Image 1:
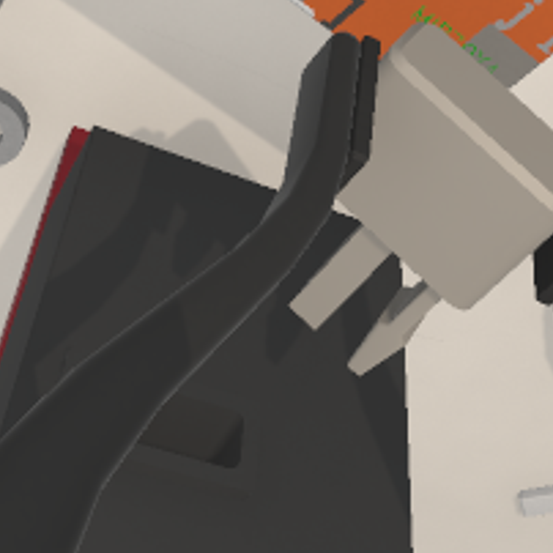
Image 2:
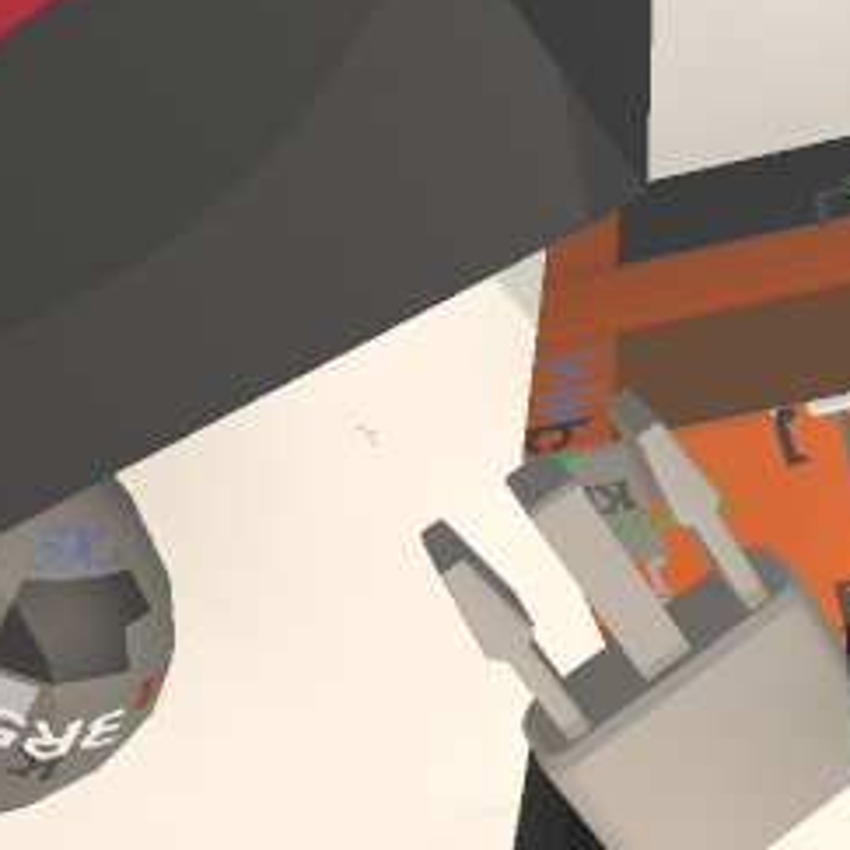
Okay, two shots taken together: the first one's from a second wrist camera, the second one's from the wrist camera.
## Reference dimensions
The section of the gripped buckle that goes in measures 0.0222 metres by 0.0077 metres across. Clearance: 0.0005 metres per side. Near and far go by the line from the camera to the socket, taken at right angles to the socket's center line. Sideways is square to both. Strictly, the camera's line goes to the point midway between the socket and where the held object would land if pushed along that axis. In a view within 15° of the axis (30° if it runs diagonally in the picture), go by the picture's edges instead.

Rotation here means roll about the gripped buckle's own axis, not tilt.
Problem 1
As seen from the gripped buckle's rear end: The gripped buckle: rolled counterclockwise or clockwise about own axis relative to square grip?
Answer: clockwise

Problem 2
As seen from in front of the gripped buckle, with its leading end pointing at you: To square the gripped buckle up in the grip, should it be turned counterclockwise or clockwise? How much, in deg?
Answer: 26° clockwise

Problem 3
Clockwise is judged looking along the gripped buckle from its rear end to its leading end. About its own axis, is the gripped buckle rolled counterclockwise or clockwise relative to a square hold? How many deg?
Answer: 26° clockwise

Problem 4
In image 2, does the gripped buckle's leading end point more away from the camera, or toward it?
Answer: toward

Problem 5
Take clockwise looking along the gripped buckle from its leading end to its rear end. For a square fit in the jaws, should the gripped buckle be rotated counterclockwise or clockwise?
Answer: clockwise
